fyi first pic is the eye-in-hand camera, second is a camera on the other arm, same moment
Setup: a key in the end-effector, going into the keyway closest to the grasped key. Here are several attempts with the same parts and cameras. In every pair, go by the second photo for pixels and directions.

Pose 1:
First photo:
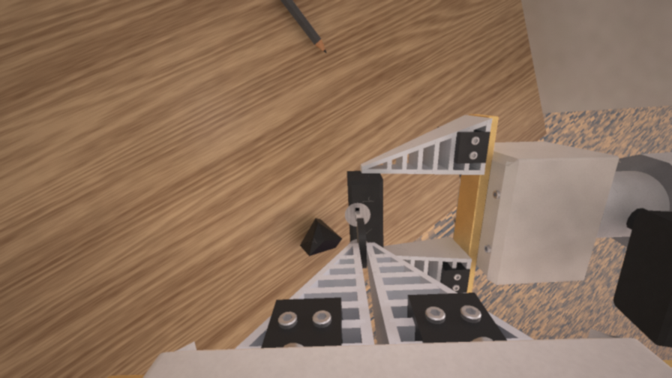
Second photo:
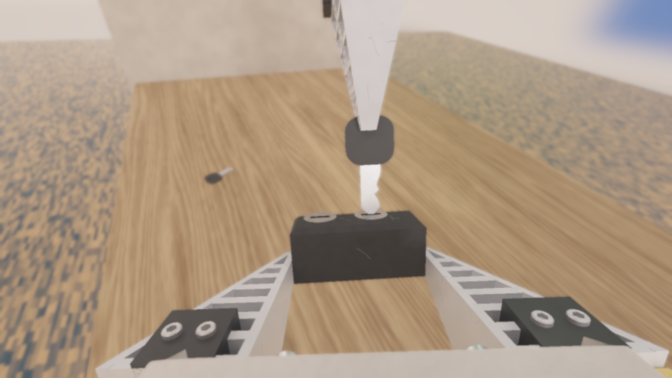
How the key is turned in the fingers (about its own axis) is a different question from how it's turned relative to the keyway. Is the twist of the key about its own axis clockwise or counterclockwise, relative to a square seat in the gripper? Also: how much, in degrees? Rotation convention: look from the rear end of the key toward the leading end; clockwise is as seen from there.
0°

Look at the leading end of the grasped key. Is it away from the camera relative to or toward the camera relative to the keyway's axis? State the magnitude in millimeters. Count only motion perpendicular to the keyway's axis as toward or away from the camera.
0.0 mm

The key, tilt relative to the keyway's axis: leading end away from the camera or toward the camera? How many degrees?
0°

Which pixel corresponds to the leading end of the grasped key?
(370, 213)

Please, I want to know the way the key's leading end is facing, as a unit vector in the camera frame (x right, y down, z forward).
[0.05, 0.98, 0.22]

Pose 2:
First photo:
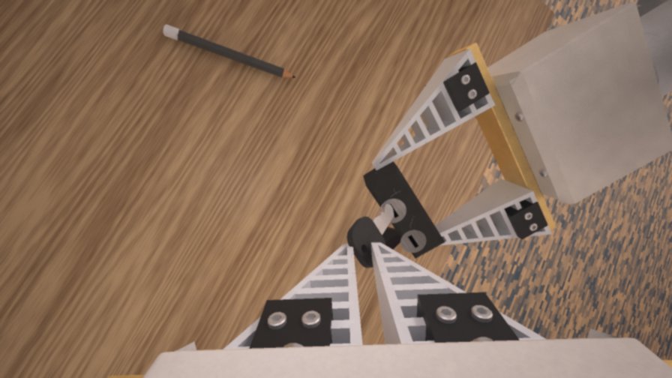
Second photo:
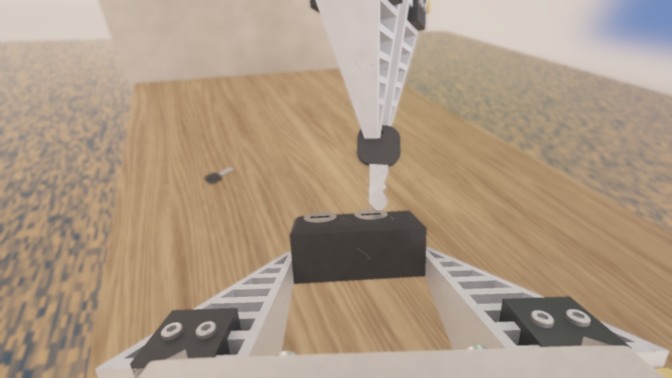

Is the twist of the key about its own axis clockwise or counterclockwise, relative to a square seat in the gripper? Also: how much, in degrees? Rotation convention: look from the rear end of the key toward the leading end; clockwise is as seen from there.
34° counterclockwise

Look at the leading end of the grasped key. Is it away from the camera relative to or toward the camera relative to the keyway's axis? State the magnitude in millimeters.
0.6 mm away

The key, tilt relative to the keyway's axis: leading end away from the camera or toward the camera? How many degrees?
30° toward

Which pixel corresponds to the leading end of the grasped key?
(378, 210)

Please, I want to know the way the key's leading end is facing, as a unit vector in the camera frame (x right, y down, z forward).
[-0.04, 0.96, -0.29]

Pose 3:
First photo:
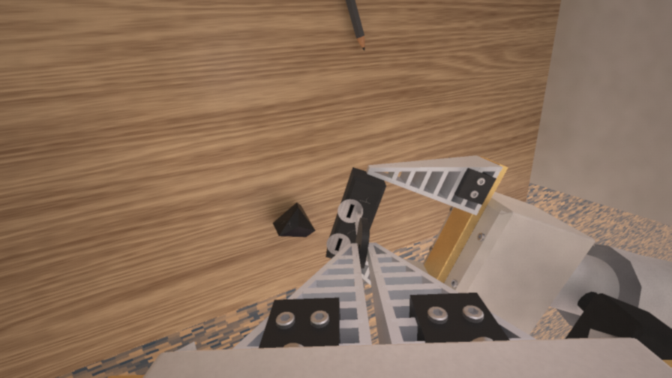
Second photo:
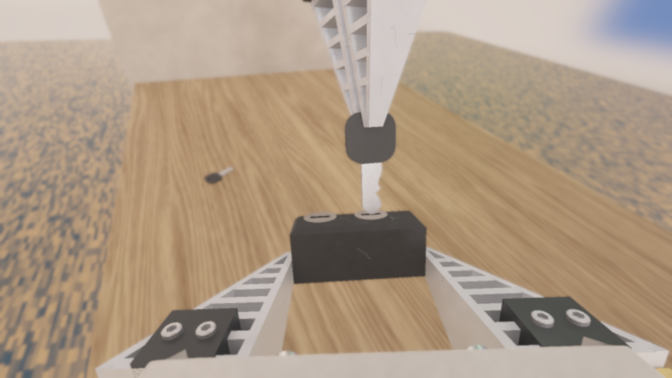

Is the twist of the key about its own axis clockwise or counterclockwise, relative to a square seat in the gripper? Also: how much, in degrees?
10° clockwise

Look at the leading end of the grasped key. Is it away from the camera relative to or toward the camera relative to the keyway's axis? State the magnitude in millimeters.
4.5 mm toward

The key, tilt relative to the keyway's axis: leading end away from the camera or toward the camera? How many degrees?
2° away

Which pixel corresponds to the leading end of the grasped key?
(371, 213)

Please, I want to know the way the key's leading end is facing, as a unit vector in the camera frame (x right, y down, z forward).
[0.04, 0.97, 0.24]

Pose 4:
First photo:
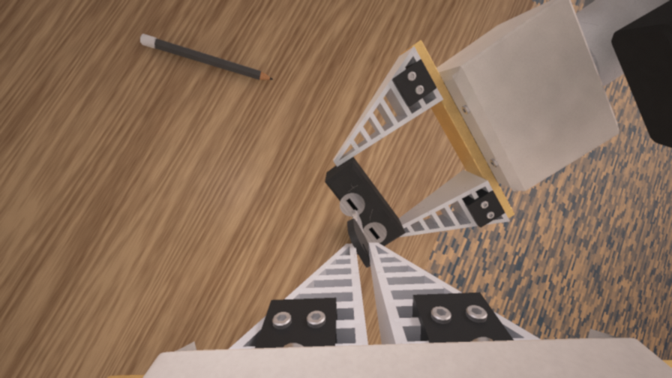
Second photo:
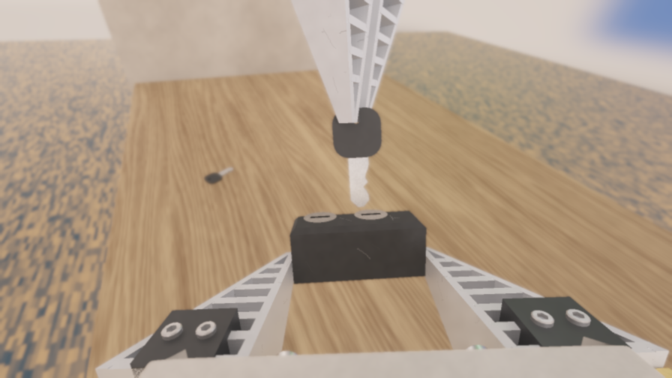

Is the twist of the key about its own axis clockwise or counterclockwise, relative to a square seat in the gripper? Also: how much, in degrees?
24° counterclockwise

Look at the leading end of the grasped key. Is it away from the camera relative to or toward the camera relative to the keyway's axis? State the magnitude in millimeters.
0.1 mm away

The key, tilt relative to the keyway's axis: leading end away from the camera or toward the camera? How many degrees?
0°

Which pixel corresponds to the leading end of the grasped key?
(360, 206)

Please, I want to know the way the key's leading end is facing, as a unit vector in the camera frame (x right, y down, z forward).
[0.07, 0.97, 0.22]
